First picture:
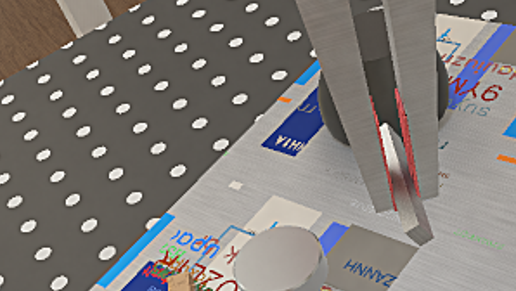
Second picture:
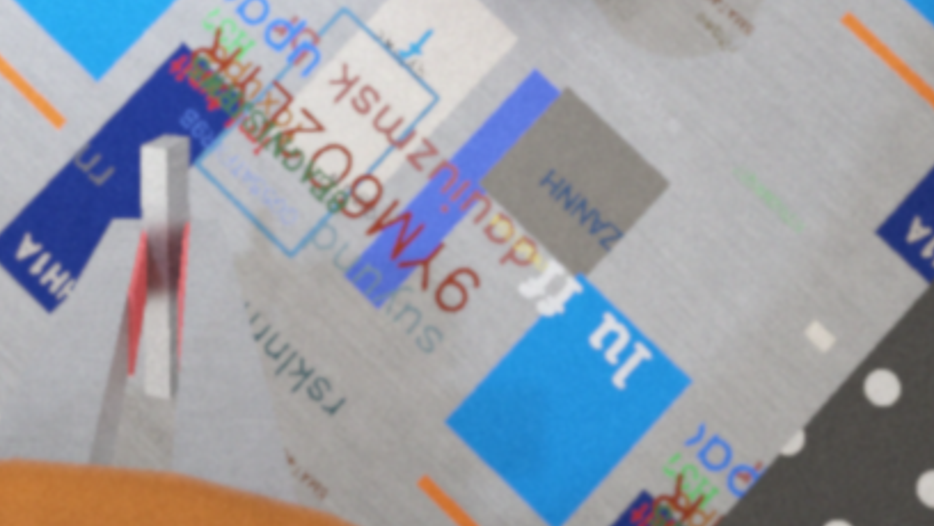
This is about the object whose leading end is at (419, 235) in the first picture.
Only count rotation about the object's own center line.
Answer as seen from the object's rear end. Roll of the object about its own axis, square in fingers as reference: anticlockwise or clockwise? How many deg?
Clockwise, 25 degrees
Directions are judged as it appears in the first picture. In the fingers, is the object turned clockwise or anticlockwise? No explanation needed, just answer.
Anticlockwise
